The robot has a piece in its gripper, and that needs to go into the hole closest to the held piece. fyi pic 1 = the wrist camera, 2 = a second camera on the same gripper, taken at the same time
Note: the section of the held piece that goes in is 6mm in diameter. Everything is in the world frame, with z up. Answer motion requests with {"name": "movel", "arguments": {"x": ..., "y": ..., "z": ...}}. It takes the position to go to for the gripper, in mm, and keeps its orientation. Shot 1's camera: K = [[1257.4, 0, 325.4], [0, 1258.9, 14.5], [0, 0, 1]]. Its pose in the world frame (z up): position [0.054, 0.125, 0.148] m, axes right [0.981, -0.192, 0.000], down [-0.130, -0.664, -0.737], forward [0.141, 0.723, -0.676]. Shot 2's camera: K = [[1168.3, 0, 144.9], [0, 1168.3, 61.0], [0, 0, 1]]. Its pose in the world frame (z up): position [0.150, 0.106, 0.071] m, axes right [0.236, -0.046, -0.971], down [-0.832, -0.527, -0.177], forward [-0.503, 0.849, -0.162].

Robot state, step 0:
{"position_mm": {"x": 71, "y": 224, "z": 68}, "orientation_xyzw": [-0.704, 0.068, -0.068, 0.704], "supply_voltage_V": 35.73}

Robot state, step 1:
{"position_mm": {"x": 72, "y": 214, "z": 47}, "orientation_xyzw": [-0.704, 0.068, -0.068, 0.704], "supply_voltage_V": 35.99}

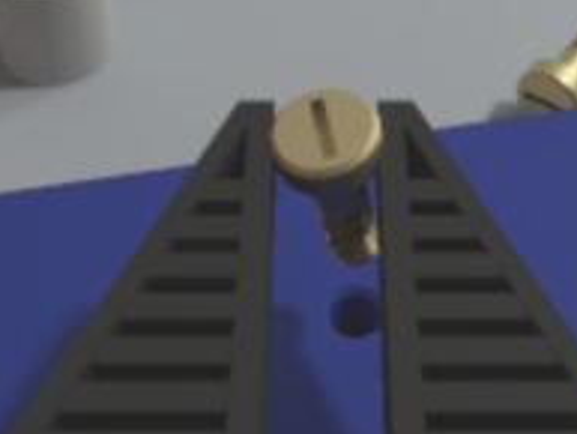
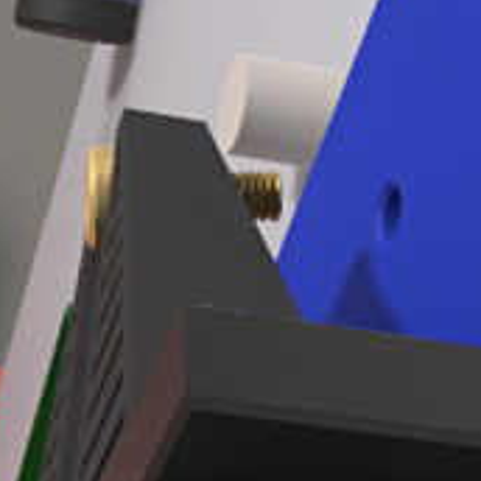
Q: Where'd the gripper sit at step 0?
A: {"x": 71, "y": 224, "z": 68}
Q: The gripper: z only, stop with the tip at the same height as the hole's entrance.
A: {"name": "movel", "arguments": {"x": 72, "y": 214, "z": 34}}
